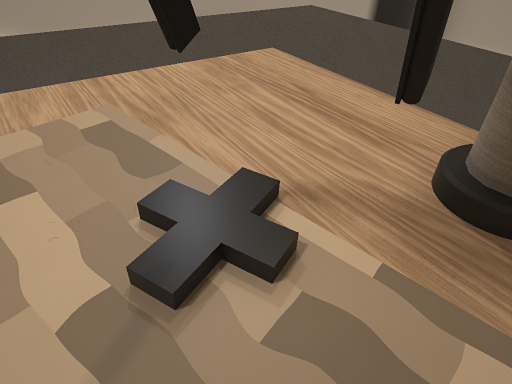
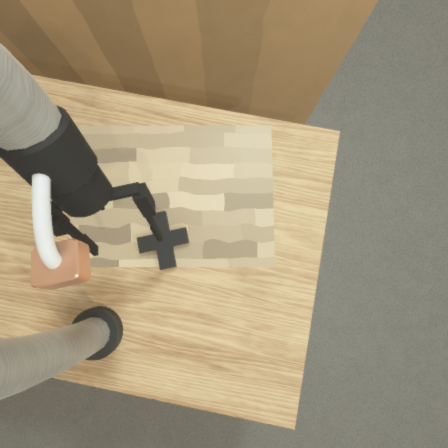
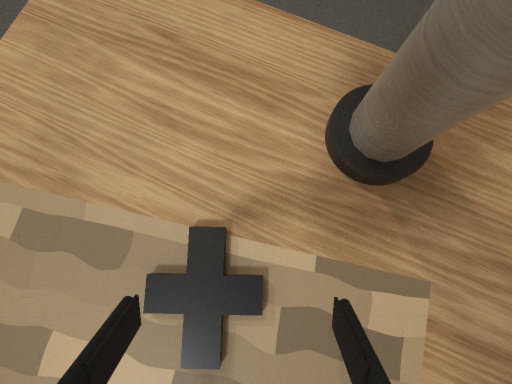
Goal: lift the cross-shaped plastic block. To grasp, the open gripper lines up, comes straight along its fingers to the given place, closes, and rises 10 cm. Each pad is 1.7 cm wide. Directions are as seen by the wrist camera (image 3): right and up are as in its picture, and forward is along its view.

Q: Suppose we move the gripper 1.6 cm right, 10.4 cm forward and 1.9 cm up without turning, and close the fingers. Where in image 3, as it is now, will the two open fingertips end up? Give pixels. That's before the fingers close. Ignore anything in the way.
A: (208, 236) and (318, 238)

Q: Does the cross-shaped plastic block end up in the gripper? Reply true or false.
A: false
